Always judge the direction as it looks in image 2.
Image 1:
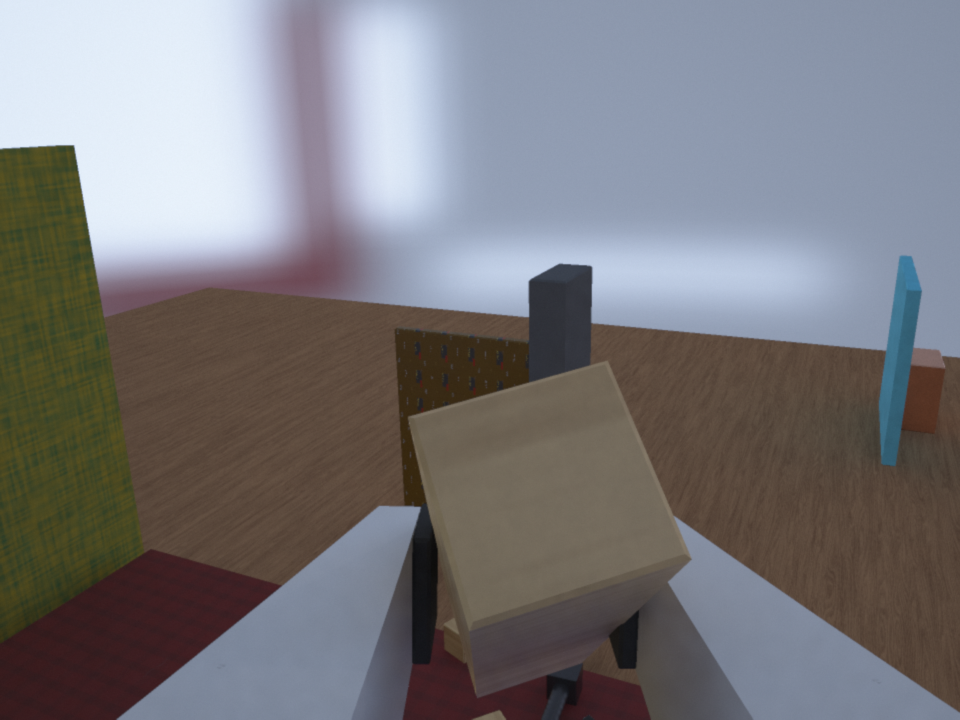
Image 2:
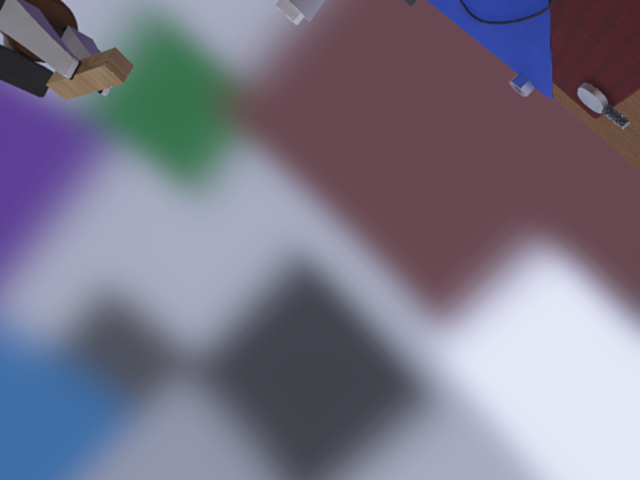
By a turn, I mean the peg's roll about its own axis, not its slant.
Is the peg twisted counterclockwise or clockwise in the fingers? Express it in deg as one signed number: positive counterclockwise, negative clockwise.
-18
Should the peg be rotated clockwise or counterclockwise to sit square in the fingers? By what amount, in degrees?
Counterclockwise, 18 deg
